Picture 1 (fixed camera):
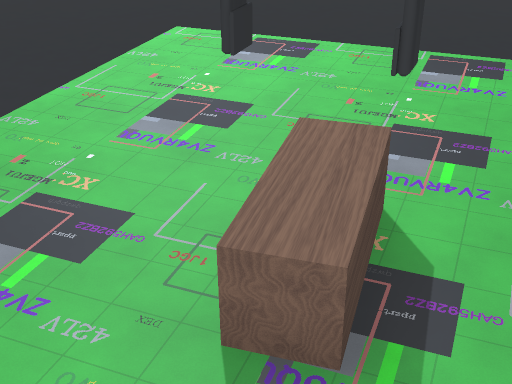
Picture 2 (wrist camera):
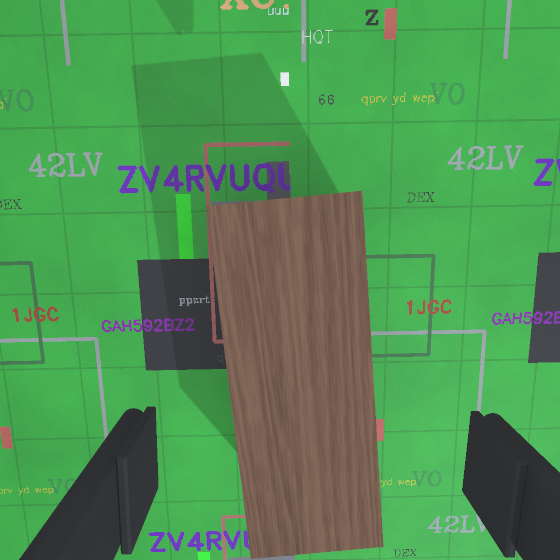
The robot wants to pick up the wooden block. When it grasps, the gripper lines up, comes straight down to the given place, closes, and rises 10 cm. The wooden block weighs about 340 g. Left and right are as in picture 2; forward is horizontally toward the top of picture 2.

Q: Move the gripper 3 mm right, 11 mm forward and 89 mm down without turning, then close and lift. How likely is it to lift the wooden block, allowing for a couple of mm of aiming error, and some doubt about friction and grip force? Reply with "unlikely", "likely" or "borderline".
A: likely

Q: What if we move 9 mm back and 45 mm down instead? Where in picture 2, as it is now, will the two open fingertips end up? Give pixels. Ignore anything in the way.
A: (194, 396) and (406, 399)

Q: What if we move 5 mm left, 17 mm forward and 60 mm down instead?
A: (185, 313) and (384, 316)
